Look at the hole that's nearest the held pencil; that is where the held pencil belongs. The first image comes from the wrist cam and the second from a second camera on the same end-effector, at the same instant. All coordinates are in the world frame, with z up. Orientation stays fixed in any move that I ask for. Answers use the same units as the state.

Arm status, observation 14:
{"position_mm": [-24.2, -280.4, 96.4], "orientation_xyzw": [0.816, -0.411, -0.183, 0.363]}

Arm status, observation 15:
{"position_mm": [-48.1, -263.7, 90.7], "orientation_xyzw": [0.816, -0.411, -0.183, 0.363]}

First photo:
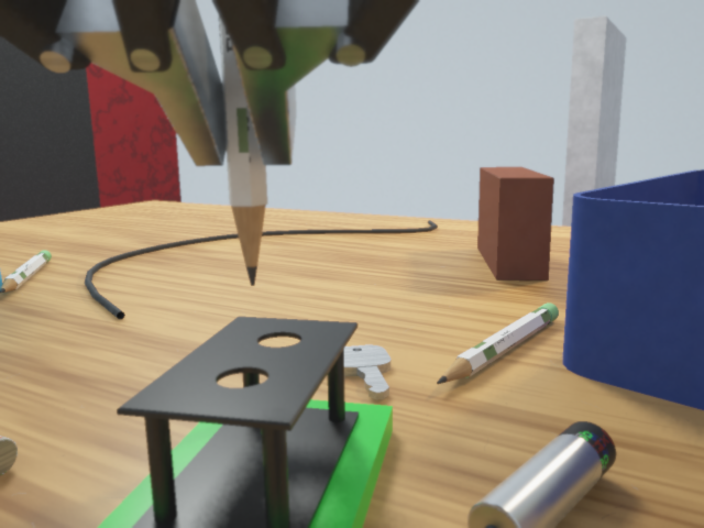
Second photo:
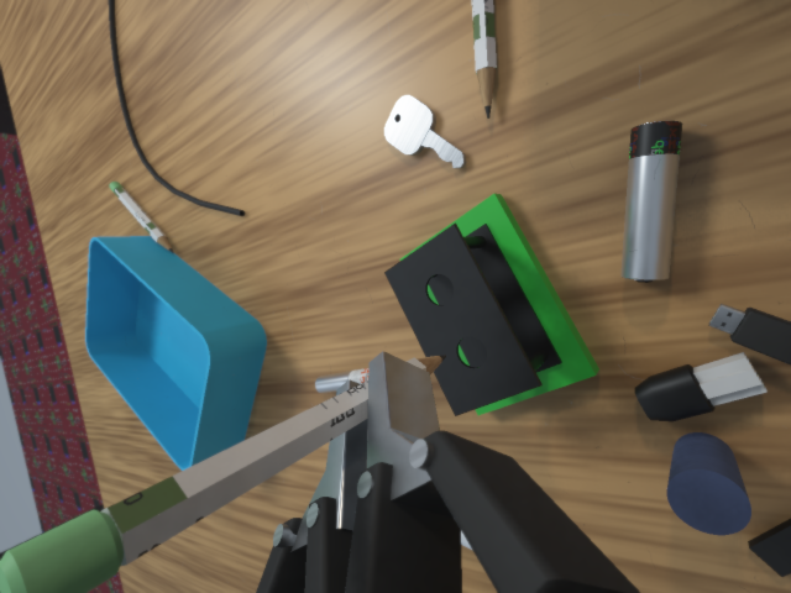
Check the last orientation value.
[0.816, -0.411, -0.183, 0.363]

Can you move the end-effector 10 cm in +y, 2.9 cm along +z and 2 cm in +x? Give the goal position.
[-28.1, -163.7, 119.7]
